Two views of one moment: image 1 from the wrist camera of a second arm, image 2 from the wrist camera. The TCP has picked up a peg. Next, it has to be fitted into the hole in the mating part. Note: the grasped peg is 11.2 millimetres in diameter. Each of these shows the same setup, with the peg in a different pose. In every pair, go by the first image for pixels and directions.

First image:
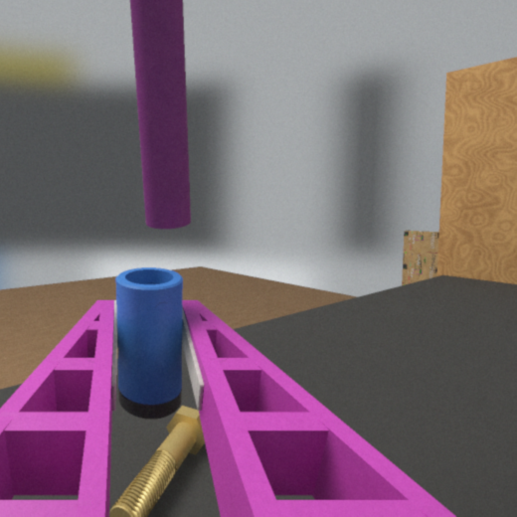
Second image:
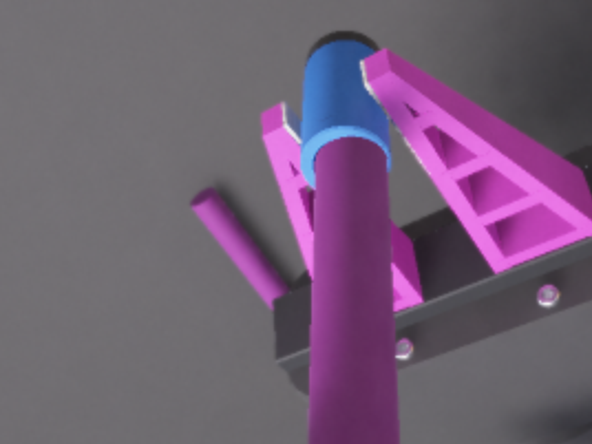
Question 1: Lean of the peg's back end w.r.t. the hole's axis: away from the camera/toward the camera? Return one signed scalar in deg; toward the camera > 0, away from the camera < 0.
7
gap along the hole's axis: 11.6 mm

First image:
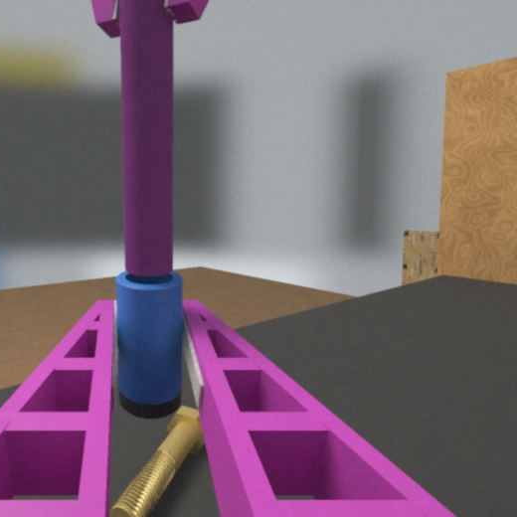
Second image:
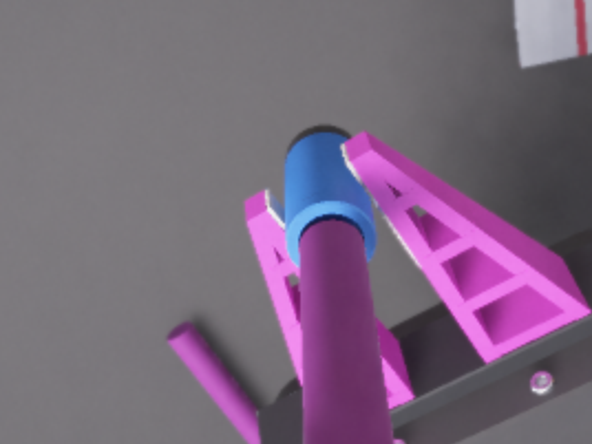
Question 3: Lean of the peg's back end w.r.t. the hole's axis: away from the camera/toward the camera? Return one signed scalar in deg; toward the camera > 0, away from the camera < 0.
0
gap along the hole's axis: 2.0 mm

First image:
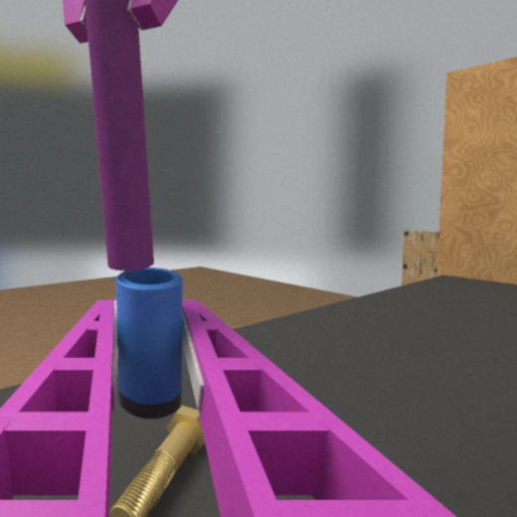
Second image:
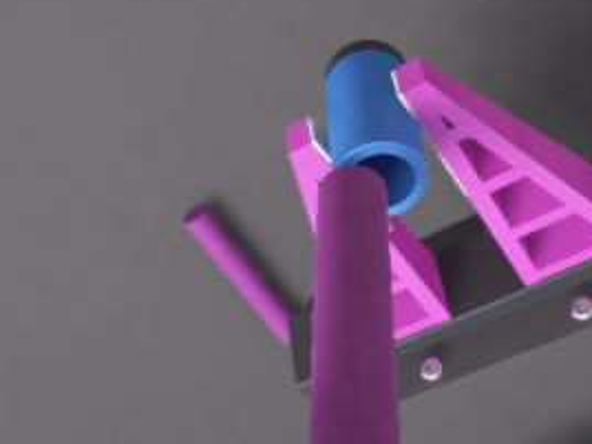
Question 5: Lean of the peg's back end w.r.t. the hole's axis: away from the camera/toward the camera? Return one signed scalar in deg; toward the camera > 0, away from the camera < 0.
-1
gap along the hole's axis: 2.5 mm

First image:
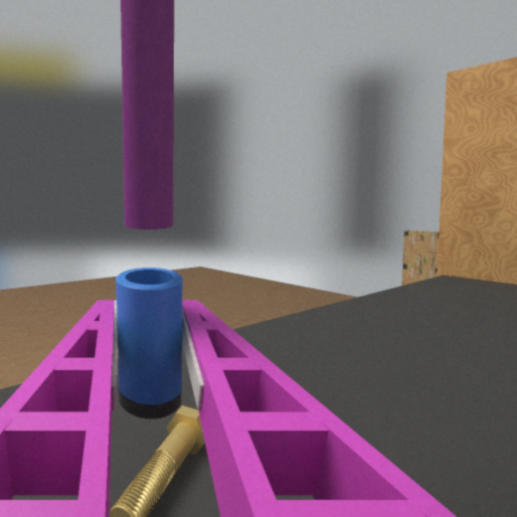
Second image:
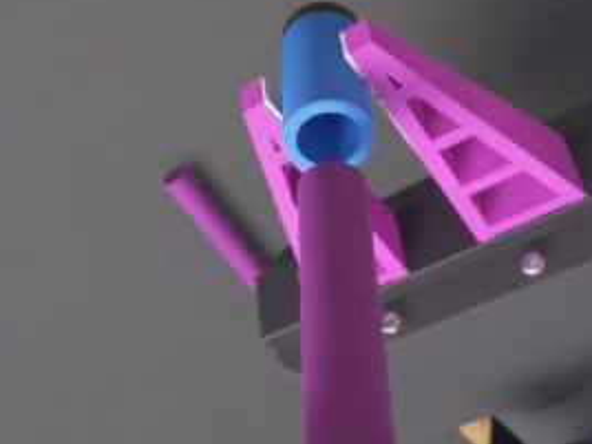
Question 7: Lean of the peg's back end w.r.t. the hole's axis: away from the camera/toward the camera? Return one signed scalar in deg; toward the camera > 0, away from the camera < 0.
0
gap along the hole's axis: 12.4 mm

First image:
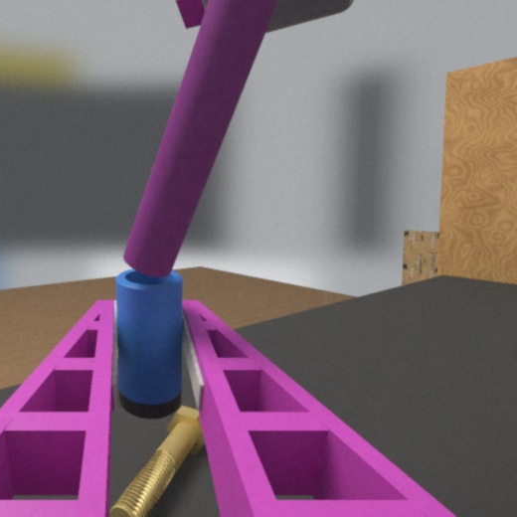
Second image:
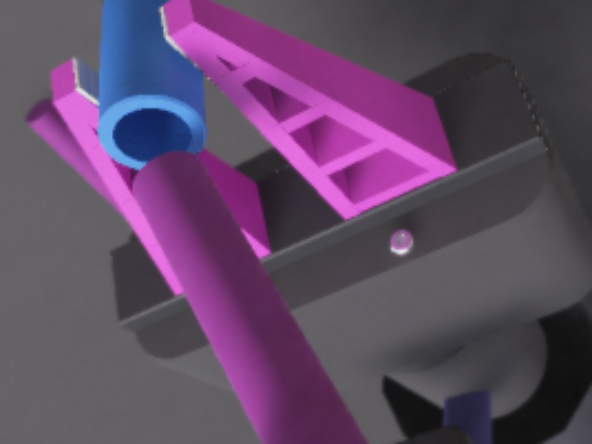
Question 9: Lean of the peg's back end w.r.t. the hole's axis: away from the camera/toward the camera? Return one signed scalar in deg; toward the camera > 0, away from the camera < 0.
10
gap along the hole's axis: 4.7 mm

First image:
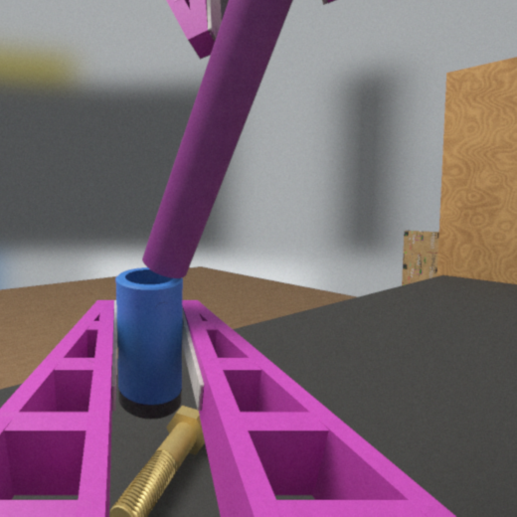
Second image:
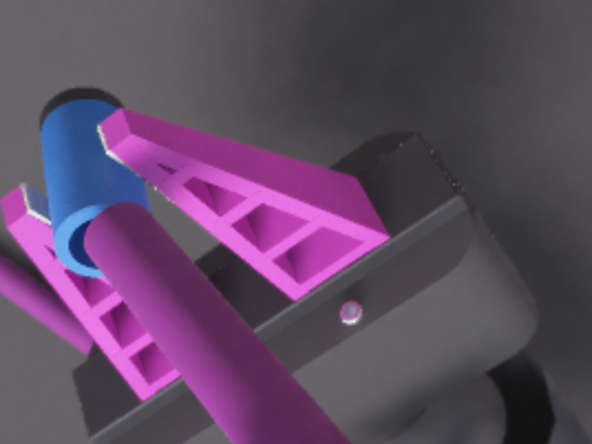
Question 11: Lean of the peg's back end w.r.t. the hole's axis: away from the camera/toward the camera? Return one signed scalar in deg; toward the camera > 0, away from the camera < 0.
9
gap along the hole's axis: 2.1 mm
